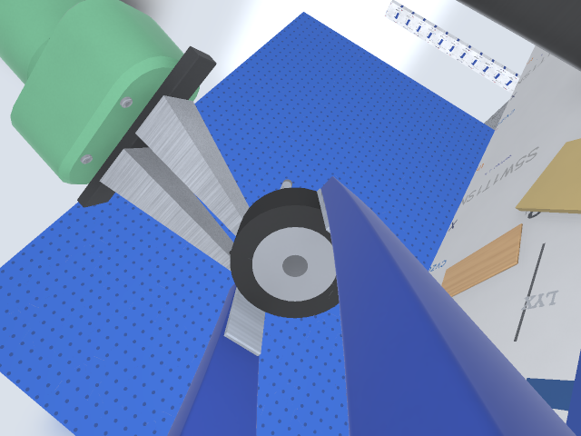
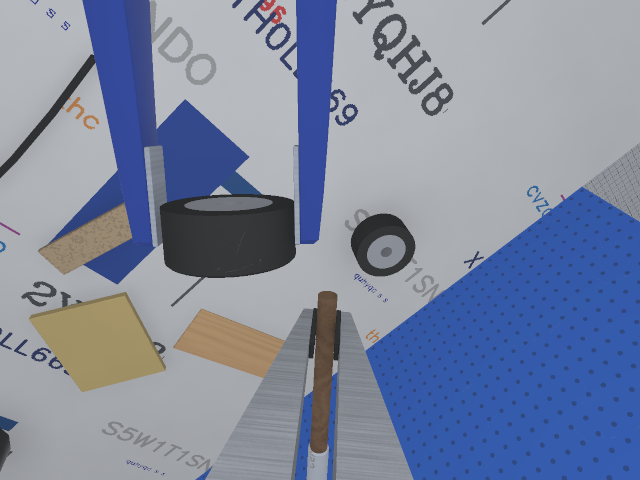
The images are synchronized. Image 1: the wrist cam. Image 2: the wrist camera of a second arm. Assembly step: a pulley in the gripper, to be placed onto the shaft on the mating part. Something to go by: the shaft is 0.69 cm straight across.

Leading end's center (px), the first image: [294, 240]
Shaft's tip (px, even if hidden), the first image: [249, 276]
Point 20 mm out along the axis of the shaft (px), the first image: [238, 303]
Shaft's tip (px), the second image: [327, 295]
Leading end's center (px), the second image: [232, 257]
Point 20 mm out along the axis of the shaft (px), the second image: [331, 241]
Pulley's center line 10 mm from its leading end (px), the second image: [230, 228]
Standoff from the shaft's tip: 13 mm
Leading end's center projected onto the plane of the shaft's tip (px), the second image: [232, 292]
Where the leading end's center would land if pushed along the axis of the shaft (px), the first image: [297, 227]
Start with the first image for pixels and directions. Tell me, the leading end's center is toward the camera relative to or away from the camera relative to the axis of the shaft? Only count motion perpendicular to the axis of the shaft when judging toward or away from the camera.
Toward
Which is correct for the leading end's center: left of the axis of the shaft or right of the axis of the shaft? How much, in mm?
13 mm right
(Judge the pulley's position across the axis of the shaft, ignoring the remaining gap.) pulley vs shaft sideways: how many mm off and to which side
13 mm, right
